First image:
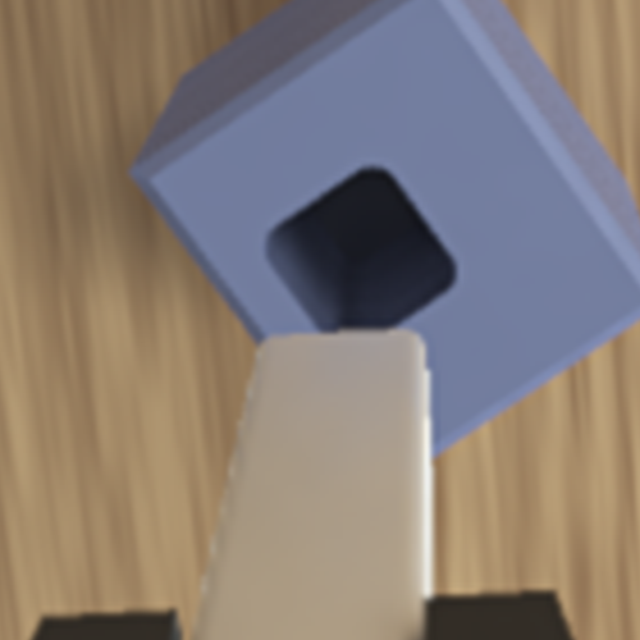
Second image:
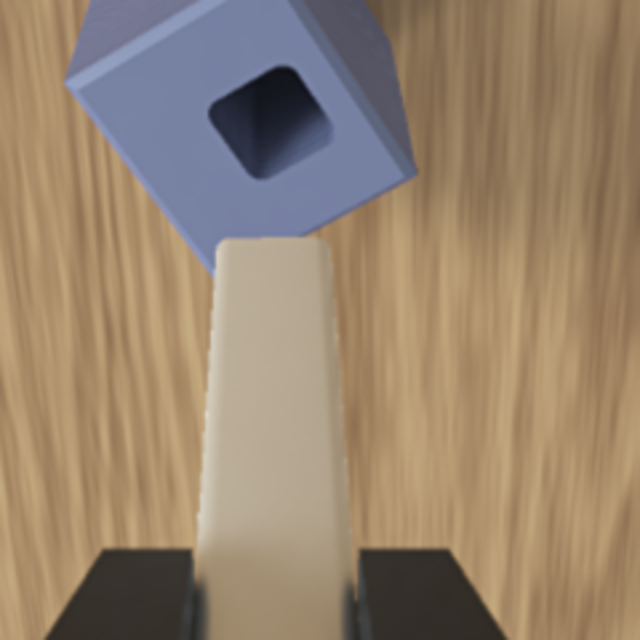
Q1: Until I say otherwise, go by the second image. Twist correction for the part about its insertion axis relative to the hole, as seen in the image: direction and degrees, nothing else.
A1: counterclockwise 32°
